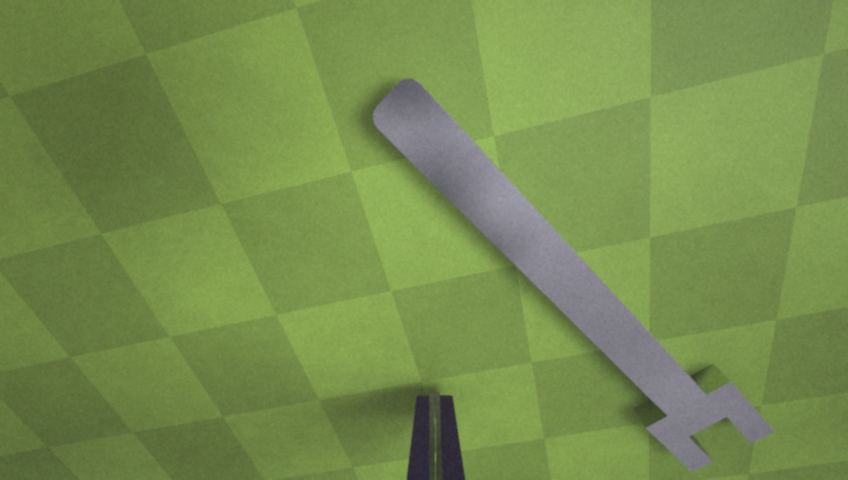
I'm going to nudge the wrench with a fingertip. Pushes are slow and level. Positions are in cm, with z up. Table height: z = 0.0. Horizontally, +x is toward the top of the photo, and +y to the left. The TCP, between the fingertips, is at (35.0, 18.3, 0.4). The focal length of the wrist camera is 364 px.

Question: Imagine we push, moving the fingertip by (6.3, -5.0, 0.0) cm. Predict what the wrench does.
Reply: It slides, and turns clockwise by about 25° (seen from above).
